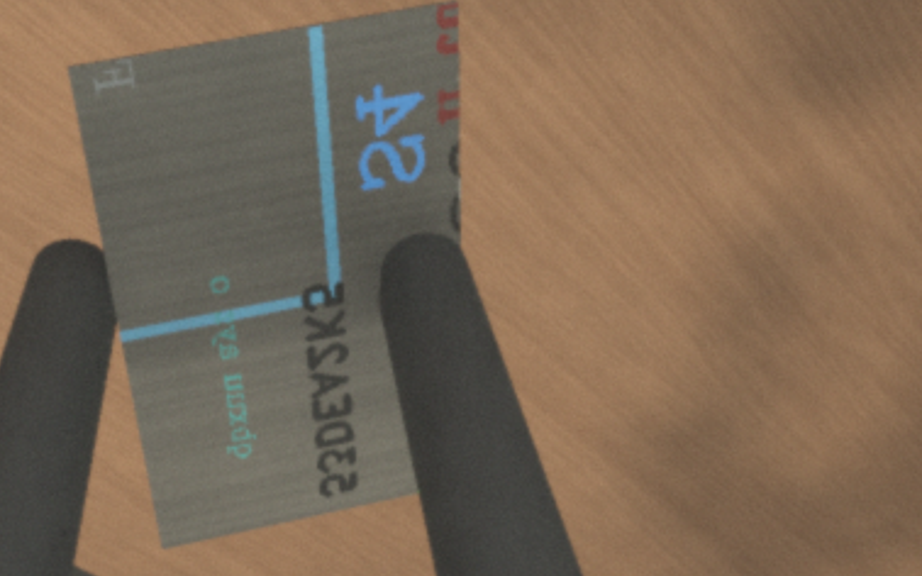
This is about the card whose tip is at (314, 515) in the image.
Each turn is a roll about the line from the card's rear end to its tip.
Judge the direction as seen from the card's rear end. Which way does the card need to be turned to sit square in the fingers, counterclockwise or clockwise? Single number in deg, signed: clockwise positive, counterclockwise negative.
11
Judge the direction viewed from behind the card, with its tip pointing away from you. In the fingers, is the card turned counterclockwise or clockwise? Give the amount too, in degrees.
Counterclockwise, 11°
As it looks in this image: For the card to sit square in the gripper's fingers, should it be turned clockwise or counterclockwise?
Clockwise
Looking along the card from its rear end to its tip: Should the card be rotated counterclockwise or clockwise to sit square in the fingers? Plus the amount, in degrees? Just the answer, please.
Clockwise, 11°
